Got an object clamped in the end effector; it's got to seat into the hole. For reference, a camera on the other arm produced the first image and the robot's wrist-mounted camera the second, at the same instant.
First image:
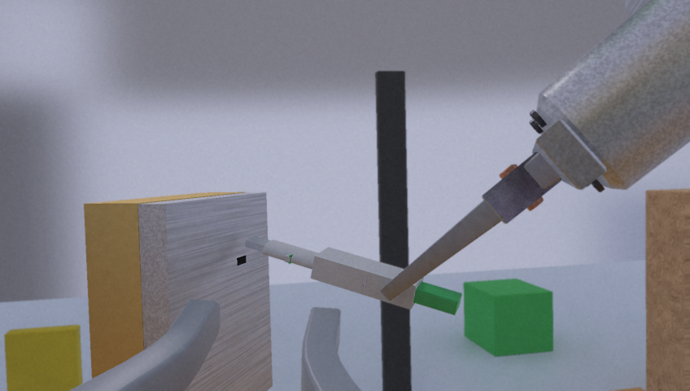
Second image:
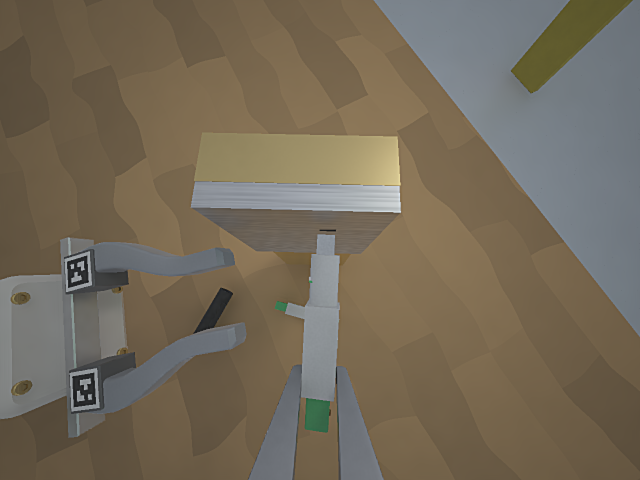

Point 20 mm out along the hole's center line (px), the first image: (298, 261)
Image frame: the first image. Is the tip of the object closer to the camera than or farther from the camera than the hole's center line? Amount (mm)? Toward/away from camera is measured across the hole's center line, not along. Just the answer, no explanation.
Closer, 1.5 mm
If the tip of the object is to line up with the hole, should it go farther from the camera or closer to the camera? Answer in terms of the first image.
Farther
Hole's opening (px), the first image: (241, 260)
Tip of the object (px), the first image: (249, 241)
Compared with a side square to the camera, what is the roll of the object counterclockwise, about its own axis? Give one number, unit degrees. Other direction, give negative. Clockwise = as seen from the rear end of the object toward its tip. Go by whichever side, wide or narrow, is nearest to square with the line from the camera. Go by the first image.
+21
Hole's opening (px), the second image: (327, 230)
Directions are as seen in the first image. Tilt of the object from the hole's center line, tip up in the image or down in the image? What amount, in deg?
Up, 15°
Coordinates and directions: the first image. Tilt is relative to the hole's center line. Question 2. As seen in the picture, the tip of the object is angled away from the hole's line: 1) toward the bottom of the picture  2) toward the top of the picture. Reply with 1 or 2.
2
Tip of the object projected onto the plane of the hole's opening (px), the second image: (326, 225)
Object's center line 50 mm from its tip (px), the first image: (396, 285)
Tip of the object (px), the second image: (326, 234)
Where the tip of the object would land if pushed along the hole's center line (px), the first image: (240, 241)
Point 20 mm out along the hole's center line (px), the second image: (326, 283)
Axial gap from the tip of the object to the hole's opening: 3.5 mm
